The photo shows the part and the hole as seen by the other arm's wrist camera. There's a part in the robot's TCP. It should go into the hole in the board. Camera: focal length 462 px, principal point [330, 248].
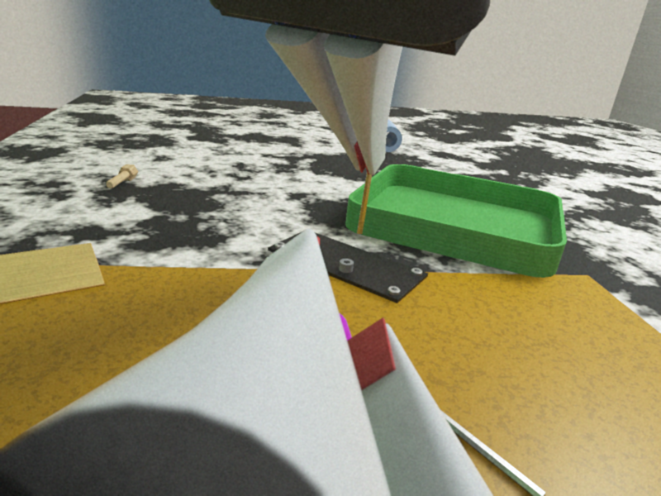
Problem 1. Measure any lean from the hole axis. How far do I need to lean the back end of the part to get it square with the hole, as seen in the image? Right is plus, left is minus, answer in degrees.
-2°
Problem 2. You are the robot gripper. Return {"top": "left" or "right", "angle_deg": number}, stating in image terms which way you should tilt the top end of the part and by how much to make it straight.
{"top": "left", "angle_deg": 2}
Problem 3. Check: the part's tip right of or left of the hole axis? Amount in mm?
Right, 5 mm
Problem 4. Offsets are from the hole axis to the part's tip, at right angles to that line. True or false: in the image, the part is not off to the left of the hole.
True
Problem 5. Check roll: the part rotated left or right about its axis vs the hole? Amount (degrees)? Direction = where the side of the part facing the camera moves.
Unclear from this view: probably between 35° left and 43° right. A closer look or another angle would help.
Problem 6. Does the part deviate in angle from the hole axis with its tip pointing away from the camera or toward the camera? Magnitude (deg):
Away, 3°
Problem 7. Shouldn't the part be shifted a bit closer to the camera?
Yes
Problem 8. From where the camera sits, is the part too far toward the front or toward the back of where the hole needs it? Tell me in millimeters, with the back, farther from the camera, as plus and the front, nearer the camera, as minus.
+11 mm
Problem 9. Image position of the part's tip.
[359, 233]
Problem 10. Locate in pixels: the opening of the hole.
[346, 261]
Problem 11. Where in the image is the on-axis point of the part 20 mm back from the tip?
[364, 202]
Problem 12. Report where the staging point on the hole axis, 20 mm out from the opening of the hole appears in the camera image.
[350, 230]
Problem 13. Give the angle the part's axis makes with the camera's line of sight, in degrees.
64°
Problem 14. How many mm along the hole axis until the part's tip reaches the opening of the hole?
15 mm
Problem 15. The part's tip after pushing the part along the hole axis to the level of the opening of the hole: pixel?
[356, 255]
